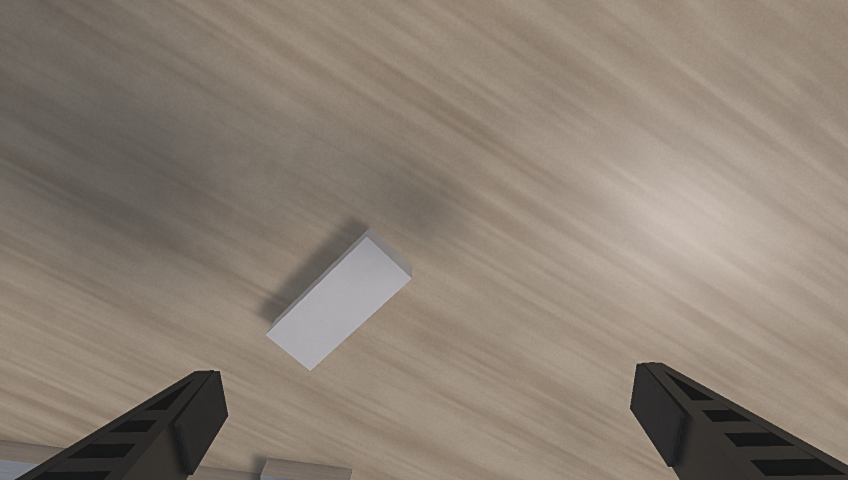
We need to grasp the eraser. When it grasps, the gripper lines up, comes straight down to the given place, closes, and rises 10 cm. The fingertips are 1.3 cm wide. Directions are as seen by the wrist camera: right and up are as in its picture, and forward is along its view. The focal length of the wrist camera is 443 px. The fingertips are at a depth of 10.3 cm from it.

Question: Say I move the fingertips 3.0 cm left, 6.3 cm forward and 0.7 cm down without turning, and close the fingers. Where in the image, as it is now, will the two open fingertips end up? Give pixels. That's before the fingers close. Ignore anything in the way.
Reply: (220, 352) and (472, 347)

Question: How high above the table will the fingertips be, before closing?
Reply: 0.5 cm

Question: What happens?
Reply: It slips out as the fingers close.

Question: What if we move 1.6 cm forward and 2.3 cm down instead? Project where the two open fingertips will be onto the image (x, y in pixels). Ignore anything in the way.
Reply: (251, 458) and (604, 451)

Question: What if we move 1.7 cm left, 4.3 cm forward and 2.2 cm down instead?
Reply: (231, 415) and (519, 410)
